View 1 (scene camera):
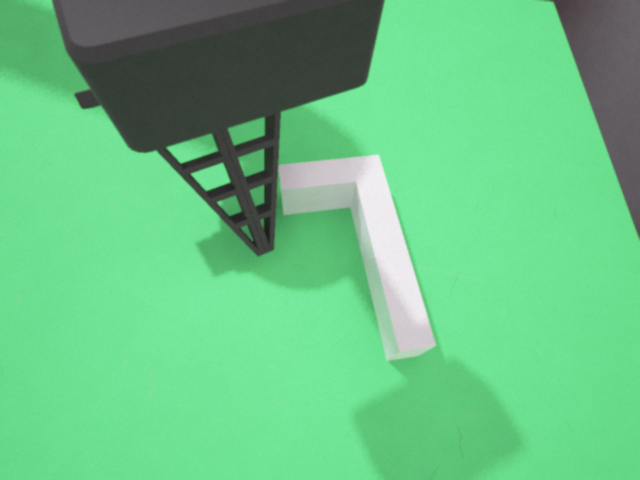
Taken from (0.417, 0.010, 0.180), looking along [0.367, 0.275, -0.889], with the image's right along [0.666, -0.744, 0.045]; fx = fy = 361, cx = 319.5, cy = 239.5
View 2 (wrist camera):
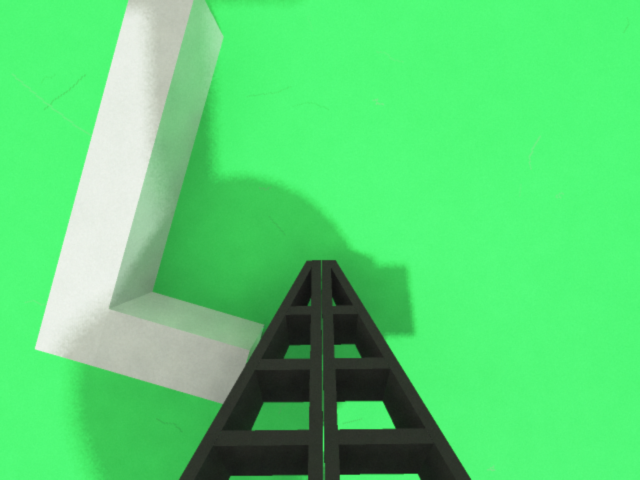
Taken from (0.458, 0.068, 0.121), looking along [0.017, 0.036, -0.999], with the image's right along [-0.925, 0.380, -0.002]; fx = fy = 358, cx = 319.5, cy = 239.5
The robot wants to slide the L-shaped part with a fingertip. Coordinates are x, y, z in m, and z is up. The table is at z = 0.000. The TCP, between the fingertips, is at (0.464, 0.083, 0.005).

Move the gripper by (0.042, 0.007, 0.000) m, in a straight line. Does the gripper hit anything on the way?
Yes.
